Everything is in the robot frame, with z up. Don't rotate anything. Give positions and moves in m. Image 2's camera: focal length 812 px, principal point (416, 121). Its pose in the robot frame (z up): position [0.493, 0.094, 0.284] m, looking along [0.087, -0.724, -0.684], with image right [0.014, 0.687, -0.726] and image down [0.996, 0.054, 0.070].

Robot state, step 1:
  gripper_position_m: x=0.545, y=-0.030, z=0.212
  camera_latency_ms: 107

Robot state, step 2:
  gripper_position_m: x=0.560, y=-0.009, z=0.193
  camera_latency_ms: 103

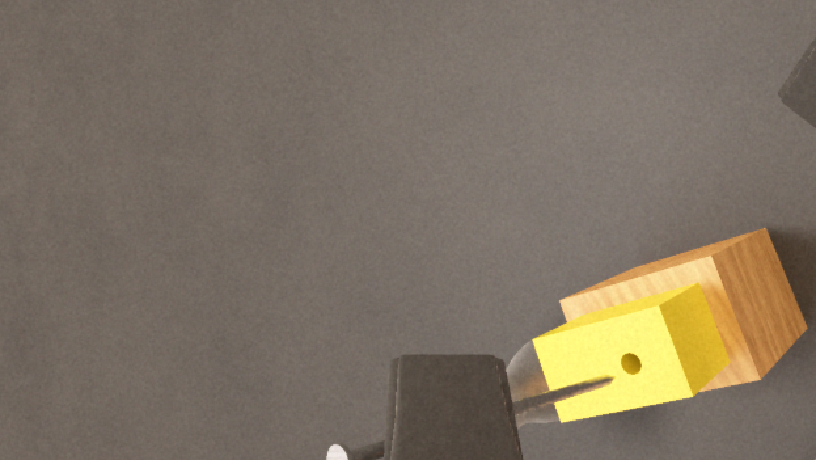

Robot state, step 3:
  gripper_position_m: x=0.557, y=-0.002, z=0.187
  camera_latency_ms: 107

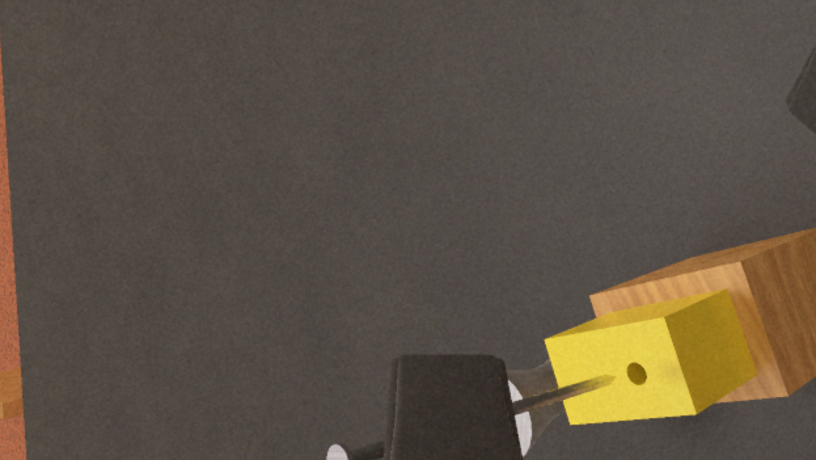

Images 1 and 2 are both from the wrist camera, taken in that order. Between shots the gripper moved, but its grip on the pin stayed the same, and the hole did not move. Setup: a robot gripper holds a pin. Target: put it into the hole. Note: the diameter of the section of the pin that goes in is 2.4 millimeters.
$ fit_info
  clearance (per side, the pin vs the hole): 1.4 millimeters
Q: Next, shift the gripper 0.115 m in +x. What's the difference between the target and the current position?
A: x=0.115, y=0.000, z=0.000

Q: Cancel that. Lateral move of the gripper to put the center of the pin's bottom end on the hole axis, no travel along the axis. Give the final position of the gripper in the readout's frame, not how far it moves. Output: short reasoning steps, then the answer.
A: Now at x=0.557, y=-0.002, z=0.187
Move by x=0.003, y=-0.002, z=0.000
x: 0.557 + 0.003 = 0.560
y: -0.002 - 0.002 = -0.004
z: 0.187 + 0.000 = 0.187
Final answer: x=0.560, y=-0.004, z=0.187

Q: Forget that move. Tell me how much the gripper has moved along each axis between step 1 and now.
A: x=0.012, y=0.028, z=-0.025

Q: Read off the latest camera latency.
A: 107 ms
